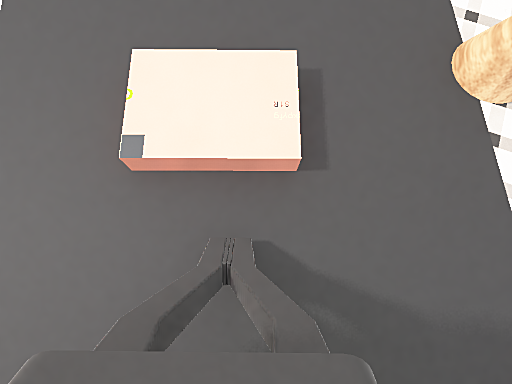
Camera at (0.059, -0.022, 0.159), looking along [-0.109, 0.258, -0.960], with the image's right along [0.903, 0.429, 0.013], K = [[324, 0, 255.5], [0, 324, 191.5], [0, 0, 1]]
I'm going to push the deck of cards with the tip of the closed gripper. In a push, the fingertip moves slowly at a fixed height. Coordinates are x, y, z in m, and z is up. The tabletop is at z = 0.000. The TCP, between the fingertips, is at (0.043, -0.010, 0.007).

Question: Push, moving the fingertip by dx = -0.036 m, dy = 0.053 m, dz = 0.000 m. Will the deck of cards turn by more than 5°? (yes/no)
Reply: no
